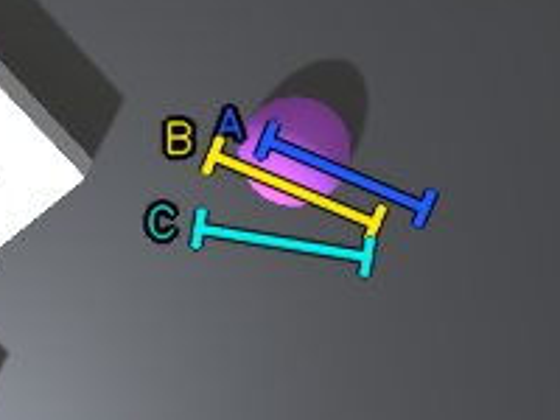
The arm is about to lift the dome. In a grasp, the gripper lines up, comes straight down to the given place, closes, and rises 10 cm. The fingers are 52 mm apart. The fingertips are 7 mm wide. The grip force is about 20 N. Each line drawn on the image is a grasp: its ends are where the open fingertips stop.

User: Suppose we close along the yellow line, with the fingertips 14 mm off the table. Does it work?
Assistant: No
